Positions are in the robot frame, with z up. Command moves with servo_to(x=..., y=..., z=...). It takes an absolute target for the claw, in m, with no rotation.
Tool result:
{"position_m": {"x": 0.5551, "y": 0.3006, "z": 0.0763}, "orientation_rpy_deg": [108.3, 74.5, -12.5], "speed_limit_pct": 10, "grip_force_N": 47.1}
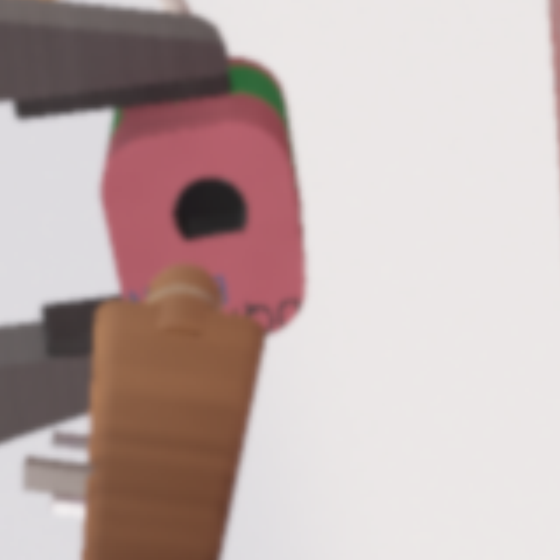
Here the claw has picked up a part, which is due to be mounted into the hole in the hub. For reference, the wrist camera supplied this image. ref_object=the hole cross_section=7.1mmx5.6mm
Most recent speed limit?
10%
